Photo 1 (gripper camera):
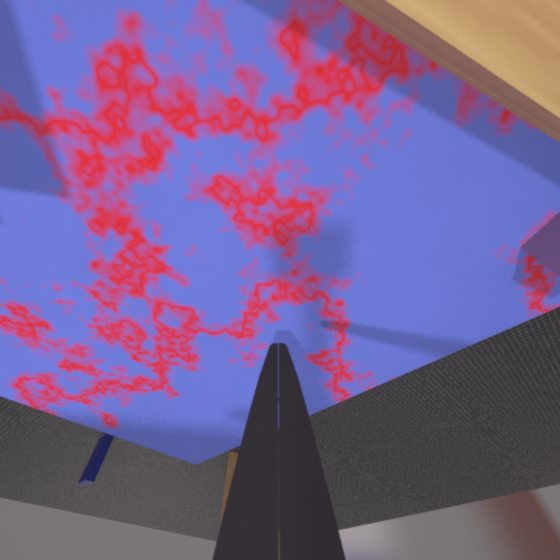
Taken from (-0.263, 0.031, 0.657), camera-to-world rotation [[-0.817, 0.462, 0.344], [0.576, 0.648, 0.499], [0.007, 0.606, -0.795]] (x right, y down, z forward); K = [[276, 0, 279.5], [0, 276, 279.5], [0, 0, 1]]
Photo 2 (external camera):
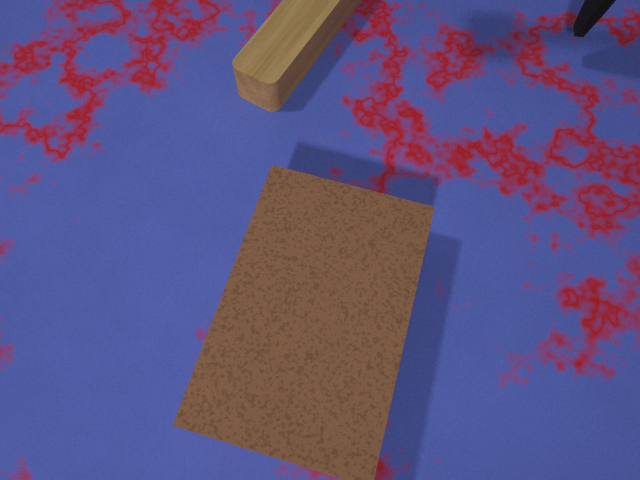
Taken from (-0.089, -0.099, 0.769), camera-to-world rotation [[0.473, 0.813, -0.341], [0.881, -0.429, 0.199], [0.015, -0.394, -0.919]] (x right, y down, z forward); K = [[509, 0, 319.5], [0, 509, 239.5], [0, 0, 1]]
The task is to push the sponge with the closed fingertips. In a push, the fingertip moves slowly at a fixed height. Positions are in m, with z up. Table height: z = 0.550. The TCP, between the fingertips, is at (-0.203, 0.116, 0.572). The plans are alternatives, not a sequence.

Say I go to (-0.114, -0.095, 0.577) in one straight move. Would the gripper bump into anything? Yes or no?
Yes

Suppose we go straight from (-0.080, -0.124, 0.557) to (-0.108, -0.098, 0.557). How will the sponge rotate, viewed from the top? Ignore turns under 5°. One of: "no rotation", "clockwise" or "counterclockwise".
no rotation

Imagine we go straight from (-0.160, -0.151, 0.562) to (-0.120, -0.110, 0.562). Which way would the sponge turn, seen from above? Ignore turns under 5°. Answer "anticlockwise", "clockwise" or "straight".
anticlockwise

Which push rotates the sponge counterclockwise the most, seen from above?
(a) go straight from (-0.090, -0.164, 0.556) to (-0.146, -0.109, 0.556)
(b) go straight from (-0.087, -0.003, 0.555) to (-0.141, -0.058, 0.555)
(b)

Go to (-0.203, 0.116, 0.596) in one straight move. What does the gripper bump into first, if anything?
Nothing

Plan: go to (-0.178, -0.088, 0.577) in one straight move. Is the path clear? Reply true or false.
false
